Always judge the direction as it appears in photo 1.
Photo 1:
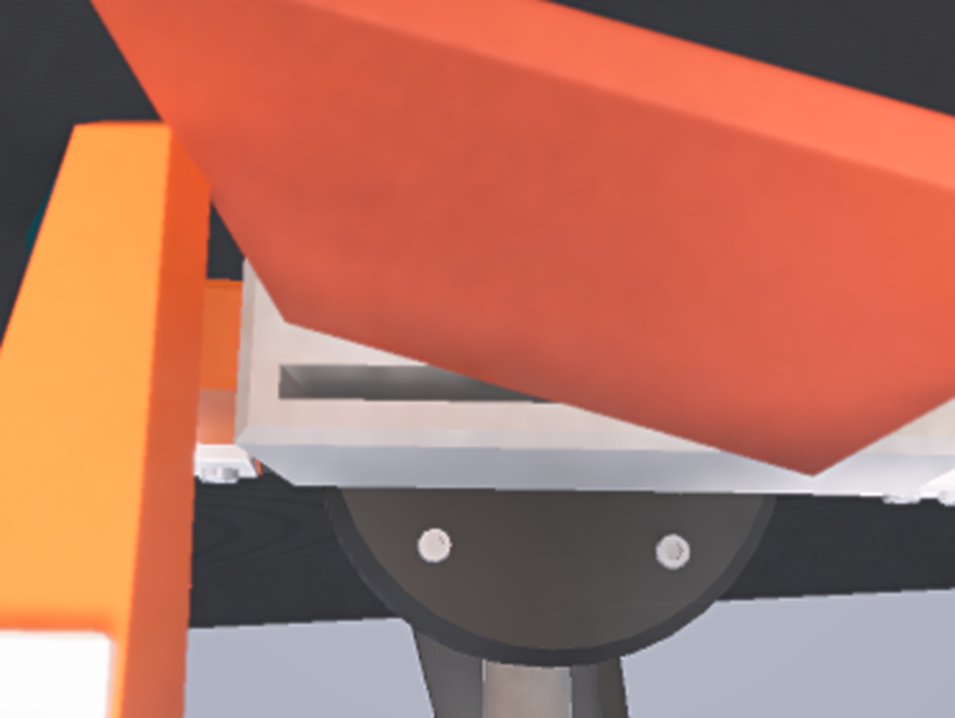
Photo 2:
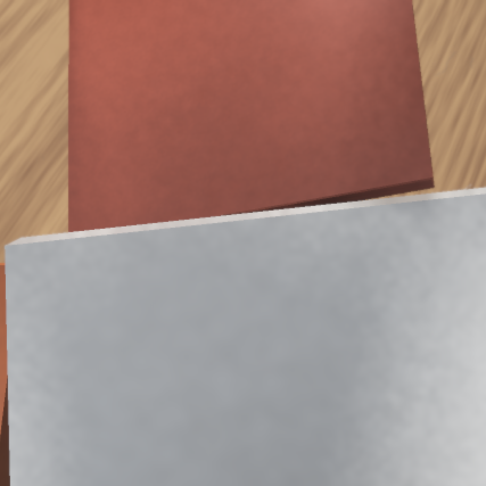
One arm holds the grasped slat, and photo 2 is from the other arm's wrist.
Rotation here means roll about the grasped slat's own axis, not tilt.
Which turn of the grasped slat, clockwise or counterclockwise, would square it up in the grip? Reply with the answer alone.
Counterclockwise
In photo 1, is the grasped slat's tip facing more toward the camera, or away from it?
Away
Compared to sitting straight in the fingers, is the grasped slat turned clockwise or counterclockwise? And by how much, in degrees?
15° clockwise
